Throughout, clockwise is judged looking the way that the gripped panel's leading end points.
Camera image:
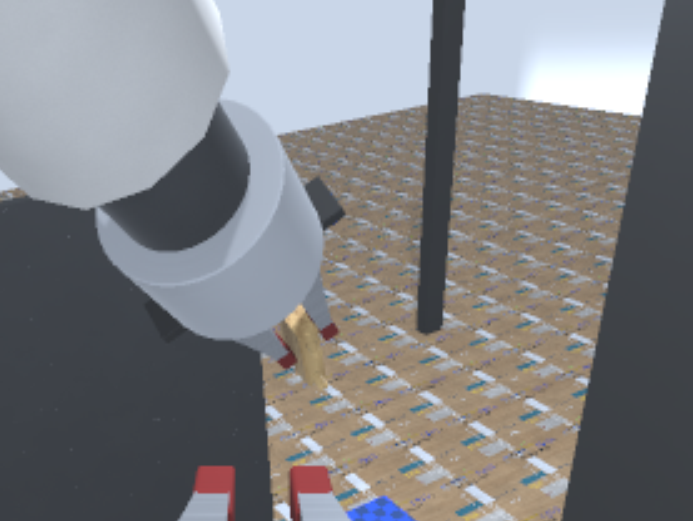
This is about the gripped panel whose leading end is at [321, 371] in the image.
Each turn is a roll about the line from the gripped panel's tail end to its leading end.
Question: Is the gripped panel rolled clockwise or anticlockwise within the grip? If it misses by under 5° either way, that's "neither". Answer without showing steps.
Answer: Anticlockwise

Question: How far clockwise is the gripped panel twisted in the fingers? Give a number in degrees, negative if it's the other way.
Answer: -15.9
